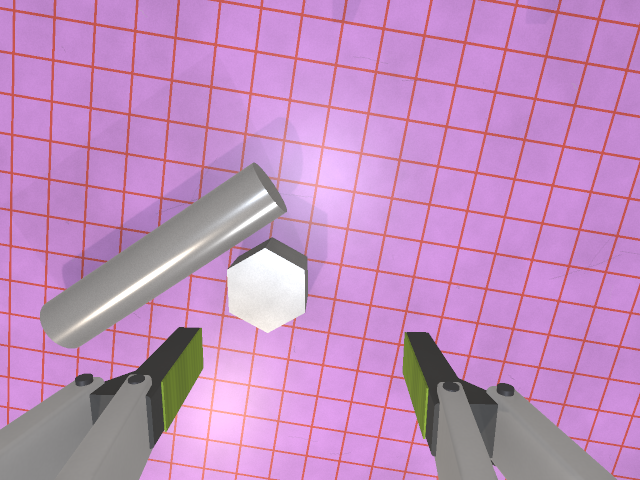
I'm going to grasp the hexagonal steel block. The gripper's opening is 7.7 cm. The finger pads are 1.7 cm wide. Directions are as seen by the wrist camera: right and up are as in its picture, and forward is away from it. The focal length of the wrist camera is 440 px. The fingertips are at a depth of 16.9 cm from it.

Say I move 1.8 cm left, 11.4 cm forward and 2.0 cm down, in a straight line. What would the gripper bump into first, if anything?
Nothing
